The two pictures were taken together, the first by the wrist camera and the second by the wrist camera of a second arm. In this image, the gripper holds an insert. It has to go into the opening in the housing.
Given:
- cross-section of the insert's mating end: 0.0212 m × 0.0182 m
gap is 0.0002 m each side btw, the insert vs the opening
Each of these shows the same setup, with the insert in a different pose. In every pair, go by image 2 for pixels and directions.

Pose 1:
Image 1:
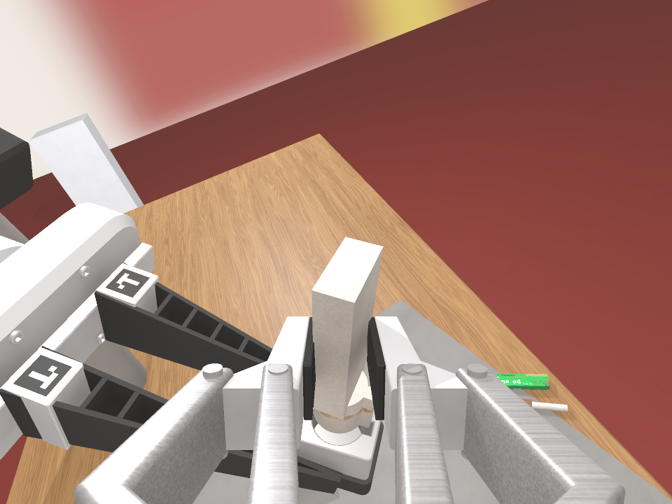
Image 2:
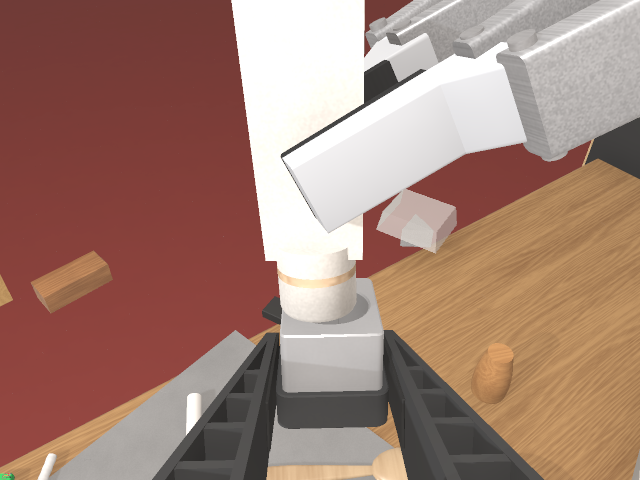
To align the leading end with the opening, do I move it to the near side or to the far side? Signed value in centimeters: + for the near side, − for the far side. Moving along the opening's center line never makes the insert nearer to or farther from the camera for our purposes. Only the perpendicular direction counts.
-0.08
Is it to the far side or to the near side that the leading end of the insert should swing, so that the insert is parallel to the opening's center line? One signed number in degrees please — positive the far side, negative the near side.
-0.6
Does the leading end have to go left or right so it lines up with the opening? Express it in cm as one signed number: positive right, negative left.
0.27
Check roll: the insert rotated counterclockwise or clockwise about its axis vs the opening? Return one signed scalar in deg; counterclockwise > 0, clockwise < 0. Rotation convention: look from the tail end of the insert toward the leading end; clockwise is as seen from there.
-5.3
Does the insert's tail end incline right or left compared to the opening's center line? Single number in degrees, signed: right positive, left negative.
-2.1

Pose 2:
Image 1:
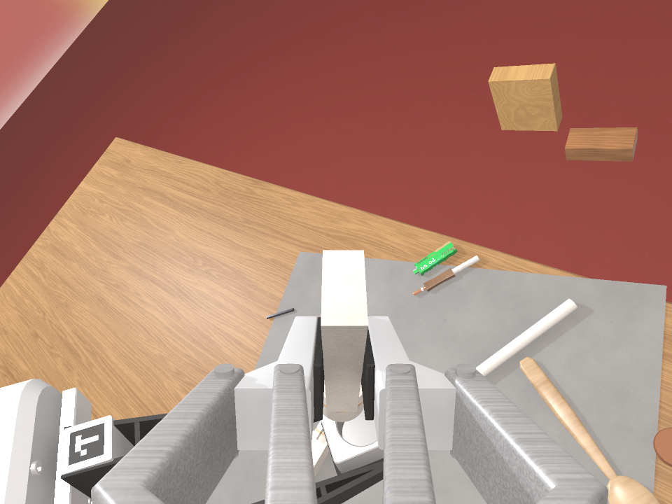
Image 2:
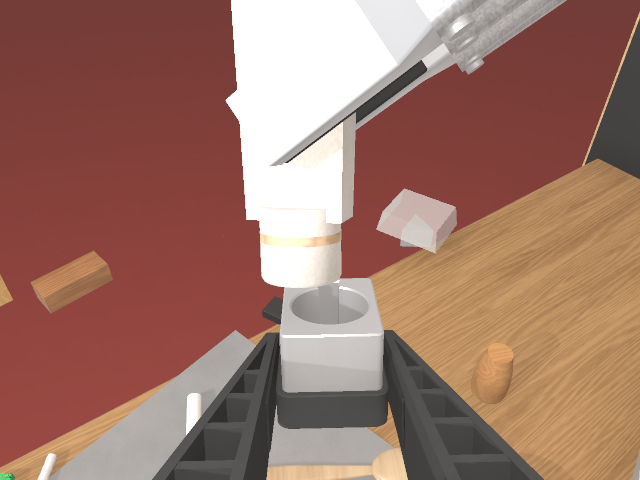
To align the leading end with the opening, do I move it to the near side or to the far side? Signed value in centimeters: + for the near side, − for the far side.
-0.41
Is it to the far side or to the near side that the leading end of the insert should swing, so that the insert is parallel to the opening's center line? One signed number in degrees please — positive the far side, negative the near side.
10.3
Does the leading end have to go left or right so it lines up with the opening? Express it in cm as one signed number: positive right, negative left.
0.66
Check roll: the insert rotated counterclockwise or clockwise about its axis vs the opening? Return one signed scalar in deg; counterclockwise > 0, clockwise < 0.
-18.2

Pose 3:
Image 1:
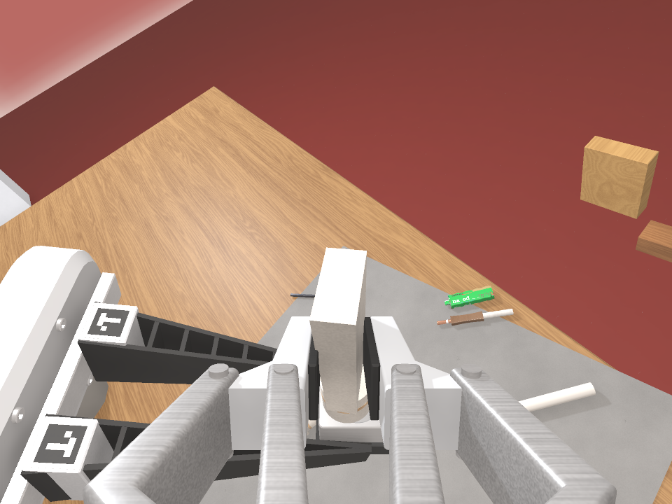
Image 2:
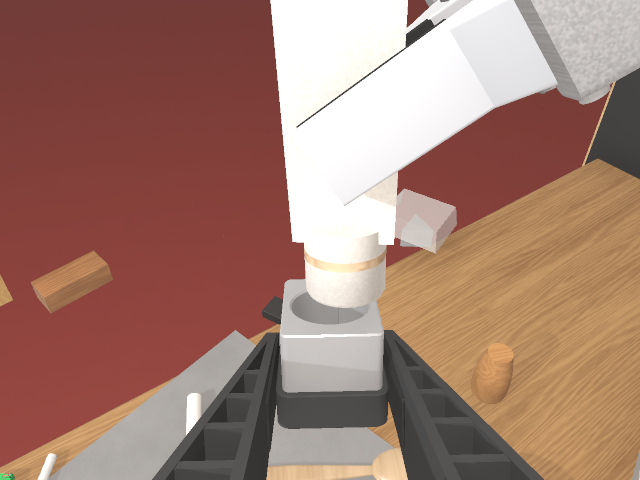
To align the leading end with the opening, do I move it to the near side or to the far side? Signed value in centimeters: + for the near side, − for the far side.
-0.36
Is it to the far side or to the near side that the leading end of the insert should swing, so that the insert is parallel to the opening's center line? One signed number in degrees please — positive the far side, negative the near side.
-2.8
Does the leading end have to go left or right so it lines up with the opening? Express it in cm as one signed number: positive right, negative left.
-0.37
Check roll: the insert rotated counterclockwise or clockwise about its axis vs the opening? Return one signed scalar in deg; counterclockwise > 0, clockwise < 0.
-8.8
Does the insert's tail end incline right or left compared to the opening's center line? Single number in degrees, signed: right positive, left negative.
-0.9

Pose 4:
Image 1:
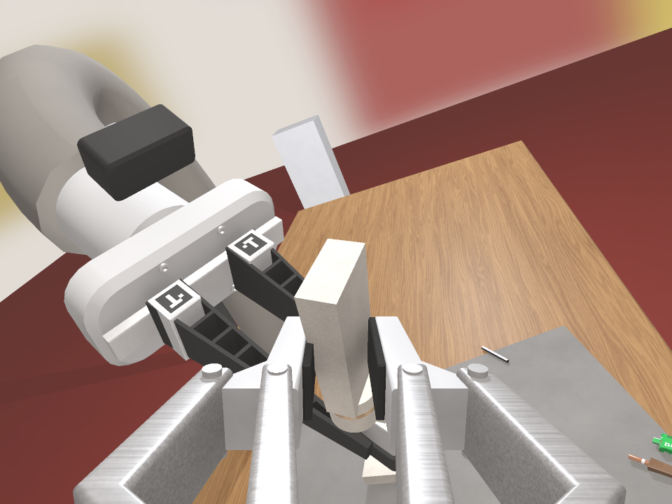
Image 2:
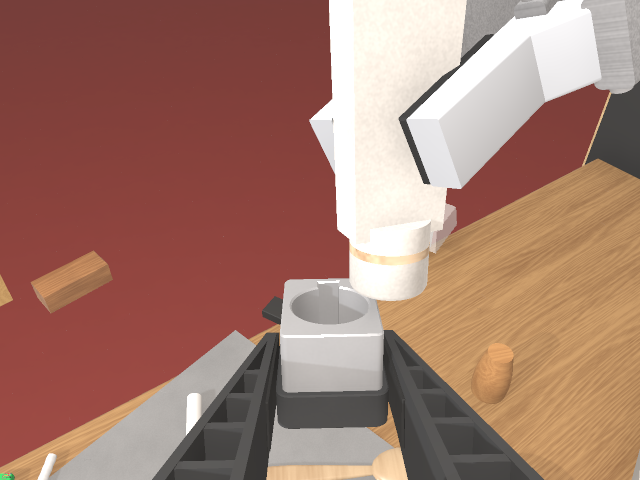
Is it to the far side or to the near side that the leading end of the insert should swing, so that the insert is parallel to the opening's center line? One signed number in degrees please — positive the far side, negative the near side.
0.0
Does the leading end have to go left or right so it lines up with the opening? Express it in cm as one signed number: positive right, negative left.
-1.38
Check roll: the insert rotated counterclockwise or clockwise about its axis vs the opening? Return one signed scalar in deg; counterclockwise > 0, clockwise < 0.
21.0
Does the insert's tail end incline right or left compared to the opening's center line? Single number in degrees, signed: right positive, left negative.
0.0
